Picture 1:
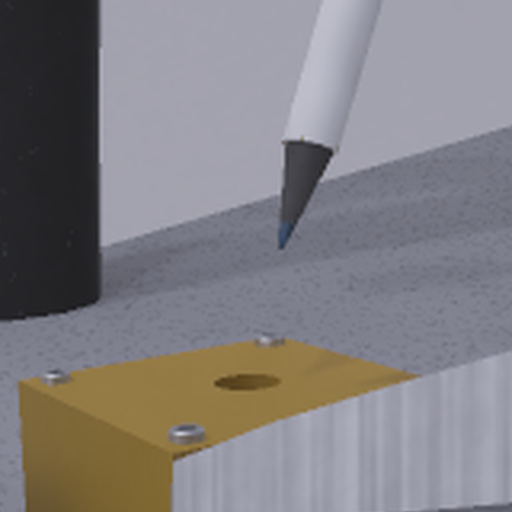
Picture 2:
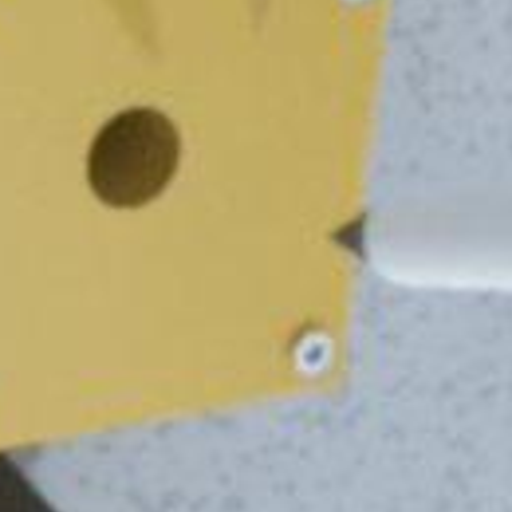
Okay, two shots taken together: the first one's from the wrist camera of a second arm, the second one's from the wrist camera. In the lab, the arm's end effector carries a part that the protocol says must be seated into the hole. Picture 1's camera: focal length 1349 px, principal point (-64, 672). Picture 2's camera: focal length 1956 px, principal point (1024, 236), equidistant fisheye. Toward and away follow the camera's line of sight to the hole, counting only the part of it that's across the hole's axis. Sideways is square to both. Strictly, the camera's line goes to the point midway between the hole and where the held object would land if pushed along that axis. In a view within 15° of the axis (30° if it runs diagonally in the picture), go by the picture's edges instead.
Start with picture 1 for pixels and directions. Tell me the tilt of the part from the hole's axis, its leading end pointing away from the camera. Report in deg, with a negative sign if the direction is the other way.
-17.6

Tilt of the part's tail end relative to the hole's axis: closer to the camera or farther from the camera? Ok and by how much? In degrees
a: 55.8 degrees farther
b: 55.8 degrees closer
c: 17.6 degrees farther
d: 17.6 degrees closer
c

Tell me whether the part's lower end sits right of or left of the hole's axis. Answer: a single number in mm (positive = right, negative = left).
+5

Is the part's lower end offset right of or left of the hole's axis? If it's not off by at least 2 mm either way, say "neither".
right

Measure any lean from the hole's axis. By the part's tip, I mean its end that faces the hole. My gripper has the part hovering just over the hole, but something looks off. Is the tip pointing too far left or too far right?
Too far left.

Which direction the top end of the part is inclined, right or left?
It is inclined to the right.

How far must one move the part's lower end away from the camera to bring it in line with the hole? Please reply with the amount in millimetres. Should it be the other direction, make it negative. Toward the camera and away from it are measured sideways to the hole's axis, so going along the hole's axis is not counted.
+9
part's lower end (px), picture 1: (280, 248)
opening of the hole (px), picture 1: (247, 382)
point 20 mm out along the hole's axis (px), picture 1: (248, 266)
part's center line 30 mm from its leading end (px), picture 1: (335, 58)
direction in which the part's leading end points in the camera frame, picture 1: [-0.24, 0.95, 0.19]
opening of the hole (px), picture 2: (134, 158)
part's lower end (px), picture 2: (331, 236)
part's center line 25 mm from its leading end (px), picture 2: (451, 236)
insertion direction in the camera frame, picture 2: [-0.76, -0.37, 0.53]
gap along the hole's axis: 24 mm
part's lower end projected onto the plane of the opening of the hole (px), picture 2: (218, 155)
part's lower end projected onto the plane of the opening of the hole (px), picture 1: (277, 394)

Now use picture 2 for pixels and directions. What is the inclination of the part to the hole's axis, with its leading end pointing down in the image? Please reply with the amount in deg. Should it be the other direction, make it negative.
+14.2

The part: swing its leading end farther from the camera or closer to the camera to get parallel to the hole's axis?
closer
